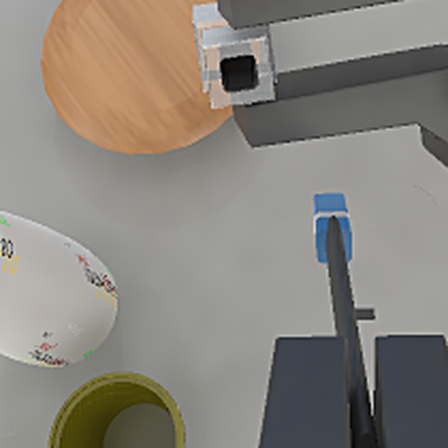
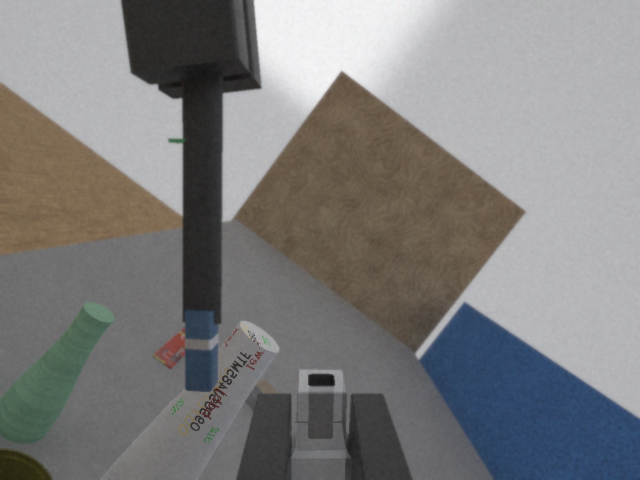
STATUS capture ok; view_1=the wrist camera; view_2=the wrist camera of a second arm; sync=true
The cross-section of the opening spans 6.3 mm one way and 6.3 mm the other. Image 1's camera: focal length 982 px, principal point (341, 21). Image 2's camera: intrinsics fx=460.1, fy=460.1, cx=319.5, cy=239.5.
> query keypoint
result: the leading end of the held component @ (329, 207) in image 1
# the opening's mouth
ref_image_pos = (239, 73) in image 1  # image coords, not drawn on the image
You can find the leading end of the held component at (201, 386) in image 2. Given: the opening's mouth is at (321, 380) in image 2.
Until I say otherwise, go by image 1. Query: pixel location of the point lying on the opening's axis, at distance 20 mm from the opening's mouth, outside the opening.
(244, 102)
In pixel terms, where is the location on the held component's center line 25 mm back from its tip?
(337, 264)
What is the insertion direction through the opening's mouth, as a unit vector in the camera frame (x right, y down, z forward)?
[-0.15, -0.19, 0.97]
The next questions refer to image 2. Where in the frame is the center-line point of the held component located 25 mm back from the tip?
(202, 275)
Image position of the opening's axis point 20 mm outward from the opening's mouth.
(322, 305)
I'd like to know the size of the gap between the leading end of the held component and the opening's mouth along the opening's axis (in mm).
5.2
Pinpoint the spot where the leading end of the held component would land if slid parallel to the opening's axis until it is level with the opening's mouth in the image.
(202, 407)
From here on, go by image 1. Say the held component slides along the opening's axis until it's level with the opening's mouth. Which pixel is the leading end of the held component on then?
(325, 197)
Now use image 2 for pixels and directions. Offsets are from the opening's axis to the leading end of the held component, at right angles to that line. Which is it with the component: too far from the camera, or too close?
Too close to the camera, 10.6 mm.
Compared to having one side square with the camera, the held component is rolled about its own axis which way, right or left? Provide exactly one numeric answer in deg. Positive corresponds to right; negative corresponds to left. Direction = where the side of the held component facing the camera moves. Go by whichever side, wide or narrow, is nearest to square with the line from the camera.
-18.7
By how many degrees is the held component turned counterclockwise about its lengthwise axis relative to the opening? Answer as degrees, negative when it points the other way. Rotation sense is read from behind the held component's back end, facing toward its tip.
-6.2
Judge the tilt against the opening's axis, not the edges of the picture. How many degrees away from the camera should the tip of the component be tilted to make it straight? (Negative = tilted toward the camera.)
4.4°
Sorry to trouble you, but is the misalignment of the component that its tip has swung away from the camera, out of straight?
No
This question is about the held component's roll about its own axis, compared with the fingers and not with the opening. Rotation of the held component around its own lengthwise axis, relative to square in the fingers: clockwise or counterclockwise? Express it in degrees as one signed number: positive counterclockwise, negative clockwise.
0.5
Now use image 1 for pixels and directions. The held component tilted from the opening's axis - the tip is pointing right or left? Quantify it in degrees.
4.3 degrees right
